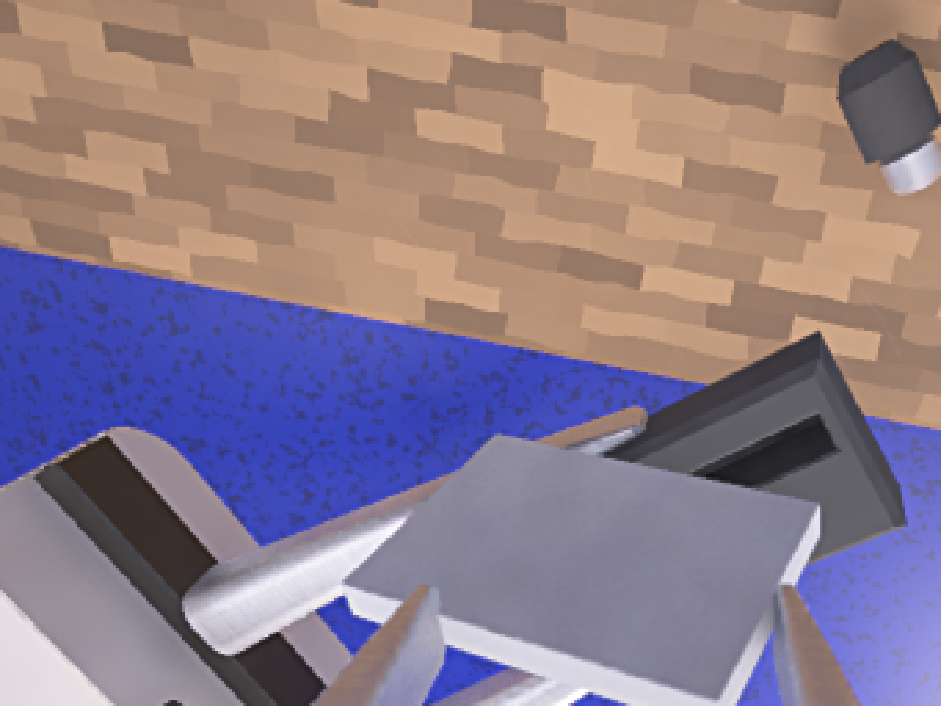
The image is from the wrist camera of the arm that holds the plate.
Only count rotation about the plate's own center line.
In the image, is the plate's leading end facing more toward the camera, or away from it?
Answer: Away
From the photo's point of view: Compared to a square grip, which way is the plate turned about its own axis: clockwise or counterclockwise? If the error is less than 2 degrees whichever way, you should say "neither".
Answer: Counterclockwise
